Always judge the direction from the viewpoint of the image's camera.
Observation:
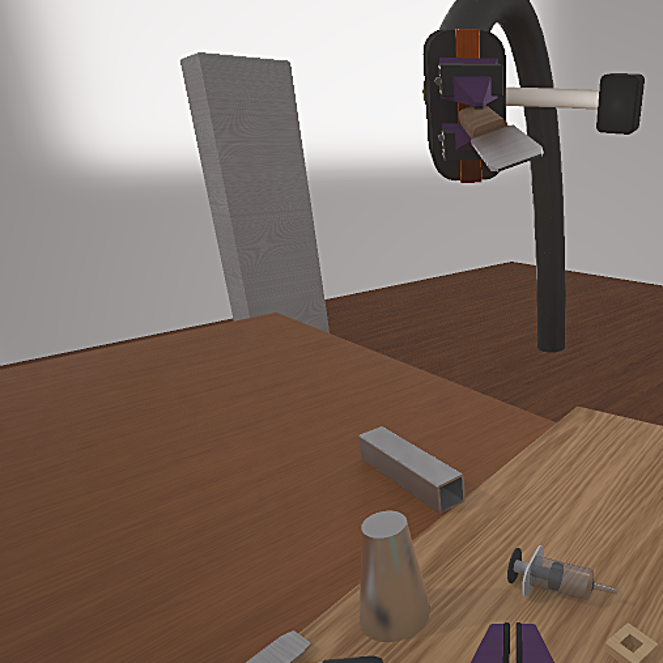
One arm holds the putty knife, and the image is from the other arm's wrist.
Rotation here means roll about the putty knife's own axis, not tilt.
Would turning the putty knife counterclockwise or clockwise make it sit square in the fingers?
clockwise
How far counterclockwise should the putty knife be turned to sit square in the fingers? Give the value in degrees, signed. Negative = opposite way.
-17.6
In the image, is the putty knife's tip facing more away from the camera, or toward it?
toward
